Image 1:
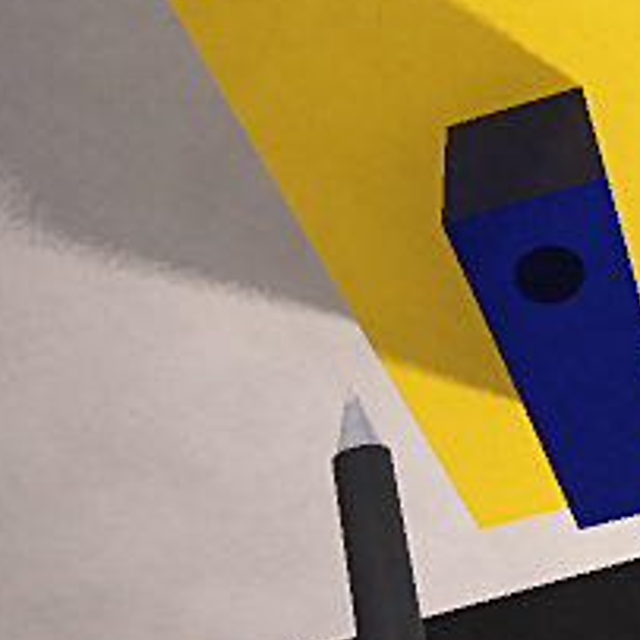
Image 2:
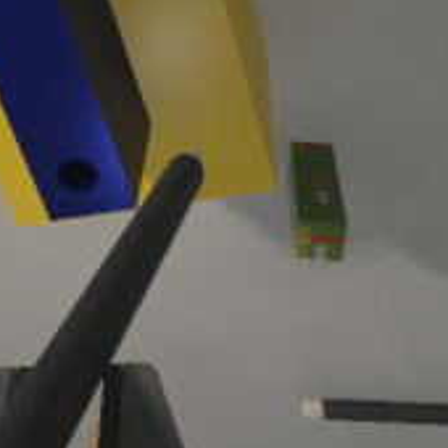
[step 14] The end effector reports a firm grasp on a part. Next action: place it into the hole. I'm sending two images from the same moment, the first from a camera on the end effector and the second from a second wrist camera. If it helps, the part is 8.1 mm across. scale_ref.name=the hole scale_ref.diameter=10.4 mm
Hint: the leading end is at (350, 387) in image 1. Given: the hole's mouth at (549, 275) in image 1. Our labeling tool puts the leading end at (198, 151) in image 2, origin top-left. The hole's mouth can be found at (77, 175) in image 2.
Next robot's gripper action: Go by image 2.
Swing the part's back end 14° to the right and 18° away from the viewer, pivoting on its leading end. Shift the part 26.9 mm to the left and 19.4 mm away from the viewer. Then slide it straight in.
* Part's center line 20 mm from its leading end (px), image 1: (371, 516)
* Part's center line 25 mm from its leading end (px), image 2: (168, 203)
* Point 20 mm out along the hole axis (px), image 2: (56, 247)
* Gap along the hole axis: 5.0 mm
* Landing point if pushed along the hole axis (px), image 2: (199, 135)
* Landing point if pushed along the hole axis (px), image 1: (354, 364)
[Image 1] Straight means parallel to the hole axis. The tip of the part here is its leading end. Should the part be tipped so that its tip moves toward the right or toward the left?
Its tip should move toward the right.
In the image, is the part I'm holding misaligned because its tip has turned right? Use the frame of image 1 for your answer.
No
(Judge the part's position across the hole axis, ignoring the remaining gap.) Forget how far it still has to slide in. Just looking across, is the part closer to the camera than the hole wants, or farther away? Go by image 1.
farther away
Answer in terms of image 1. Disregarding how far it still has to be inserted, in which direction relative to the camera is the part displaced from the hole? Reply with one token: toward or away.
away
